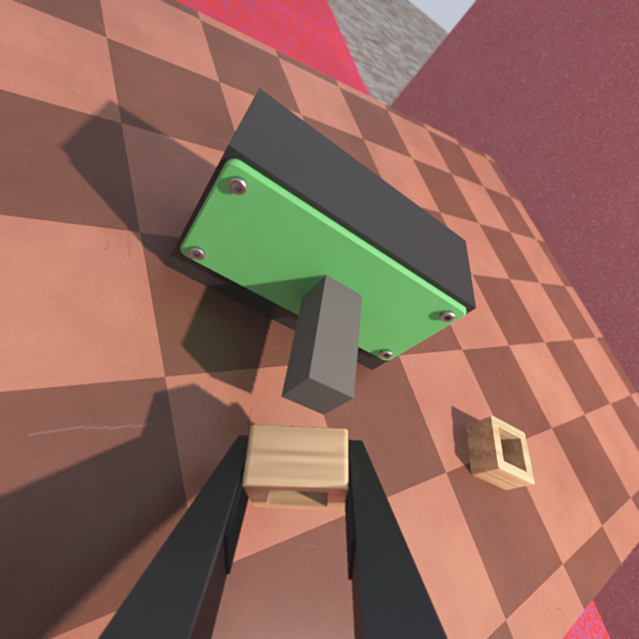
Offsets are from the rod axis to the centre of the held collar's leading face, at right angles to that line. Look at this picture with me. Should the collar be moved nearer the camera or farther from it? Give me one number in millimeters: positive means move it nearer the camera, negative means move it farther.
+4.6 mm
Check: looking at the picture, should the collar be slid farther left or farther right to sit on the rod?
Farther right
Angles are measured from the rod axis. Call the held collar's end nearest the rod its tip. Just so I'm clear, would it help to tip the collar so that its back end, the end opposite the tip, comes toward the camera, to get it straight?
Yes
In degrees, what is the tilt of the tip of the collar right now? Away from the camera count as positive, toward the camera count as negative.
-3°
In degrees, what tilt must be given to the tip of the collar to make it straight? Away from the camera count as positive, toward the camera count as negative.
+3°
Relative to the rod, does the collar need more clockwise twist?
Yes.
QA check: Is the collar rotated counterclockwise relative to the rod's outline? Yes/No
Yes
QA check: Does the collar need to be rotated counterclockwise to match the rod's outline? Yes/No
No
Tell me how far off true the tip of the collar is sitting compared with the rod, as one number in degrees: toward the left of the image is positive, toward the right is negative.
5°
